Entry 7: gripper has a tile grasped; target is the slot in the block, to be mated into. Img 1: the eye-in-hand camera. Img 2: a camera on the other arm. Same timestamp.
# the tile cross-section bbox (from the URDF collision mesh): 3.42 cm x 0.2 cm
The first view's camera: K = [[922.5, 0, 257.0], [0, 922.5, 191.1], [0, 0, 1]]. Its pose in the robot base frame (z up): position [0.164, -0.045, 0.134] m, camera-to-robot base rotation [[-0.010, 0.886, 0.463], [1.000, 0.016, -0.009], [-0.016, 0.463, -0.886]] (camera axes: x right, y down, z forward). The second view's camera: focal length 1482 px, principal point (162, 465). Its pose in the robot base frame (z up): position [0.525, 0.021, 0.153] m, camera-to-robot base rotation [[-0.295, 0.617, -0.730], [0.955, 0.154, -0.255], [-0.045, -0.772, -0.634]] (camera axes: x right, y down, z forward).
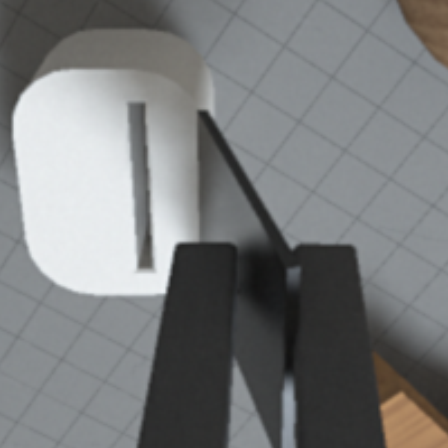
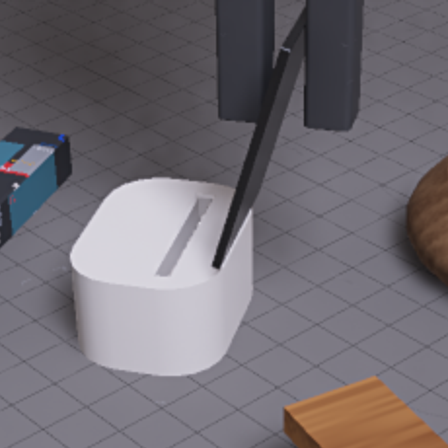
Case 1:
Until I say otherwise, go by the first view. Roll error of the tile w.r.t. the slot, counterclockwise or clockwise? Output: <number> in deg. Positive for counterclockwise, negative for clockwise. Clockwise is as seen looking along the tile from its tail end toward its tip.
0
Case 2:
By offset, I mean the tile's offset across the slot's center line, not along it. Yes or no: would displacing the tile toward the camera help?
No
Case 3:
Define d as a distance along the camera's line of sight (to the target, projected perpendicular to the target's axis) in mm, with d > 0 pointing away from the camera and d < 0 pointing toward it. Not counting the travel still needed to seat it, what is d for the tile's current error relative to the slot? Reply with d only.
-3.2
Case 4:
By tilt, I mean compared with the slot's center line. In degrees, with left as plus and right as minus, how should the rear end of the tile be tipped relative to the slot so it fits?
+16°
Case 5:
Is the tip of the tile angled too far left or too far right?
Too far left
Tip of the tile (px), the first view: (203, 194)
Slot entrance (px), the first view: (140, 190)
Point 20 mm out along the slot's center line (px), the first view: (125, 245)
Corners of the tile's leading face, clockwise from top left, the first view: (196, 109), (207, 108), (210, 272), (199, 273)
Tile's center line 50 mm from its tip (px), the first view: (282, 357)
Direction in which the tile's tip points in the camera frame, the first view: [-0.27, -0.45, 0.85]
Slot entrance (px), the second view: (183, 233)
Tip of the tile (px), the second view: (235, 229)
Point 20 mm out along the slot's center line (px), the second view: (180, 154)
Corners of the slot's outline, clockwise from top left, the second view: (198, 195), (211, 196), (167, 275), (153, 273)
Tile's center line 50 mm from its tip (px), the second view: (300, 29)
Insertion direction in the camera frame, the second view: [0.05, 0.77, 0.63]
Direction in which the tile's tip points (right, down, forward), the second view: [-0.23, 0.69, 0.68]
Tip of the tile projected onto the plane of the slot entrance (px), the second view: (235, 238)
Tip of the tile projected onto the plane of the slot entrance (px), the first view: (204, 188)
